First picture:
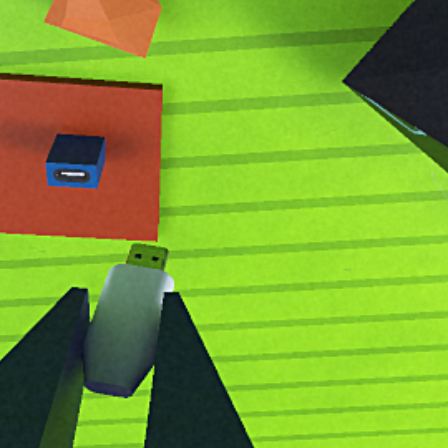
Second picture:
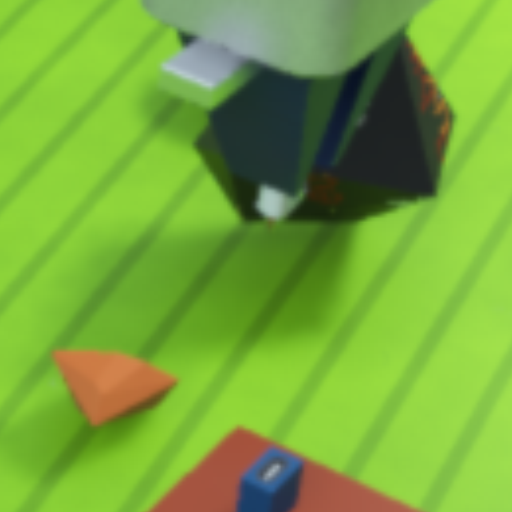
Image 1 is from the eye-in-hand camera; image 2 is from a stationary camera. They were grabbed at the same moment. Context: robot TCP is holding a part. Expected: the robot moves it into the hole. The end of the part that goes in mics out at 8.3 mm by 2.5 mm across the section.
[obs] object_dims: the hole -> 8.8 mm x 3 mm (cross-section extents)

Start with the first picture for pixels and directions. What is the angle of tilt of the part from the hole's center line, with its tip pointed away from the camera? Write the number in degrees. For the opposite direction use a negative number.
-9
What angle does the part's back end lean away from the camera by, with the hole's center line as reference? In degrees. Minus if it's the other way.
9
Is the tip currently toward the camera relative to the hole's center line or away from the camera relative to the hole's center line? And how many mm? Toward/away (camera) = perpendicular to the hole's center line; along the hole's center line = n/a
Toward, 27.5 mm
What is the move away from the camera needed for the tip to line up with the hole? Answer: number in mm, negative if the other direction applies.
27.5
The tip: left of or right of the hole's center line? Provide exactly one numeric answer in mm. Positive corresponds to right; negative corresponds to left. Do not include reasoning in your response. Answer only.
23.2
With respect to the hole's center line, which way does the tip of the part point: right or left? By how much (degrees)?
Right, 6 deg
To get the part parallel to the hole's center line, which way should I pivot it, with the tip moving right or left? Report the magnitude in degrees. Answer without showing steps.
Left, 6 deg
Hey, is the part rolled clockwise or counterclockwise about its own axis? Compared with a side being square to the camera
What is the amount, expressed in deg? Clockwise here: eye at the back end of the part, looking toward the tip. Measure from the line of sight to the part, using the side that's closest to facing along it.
Counterclockwise, 11 deg
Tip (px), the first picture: x=150, y=247
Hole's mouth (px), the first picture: x=71, y=175
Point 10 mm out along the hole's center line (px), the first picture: x=63, y=199
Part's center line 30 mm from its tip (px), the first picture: x=108, y=389
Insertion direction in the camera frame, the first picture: [-0.01, -0.53, 0.85]
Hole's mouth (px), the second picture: x=272, y=469
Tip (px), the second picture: x=276, y=221
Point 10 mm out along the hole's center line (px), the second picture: x=277, y=437
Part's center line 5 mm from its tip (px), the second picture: x=279, y=206
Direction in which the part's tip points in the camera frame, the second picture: [-0.09, 0.63, 0.77]
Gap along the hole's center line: 46.8 mm
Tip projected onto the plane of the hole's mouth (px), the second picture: x=254, y=375
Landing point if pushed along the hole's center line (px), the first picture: x=169, y=121
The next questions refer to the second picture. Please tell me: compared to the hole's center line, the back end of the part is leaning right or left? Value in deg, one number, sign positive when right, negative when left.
3
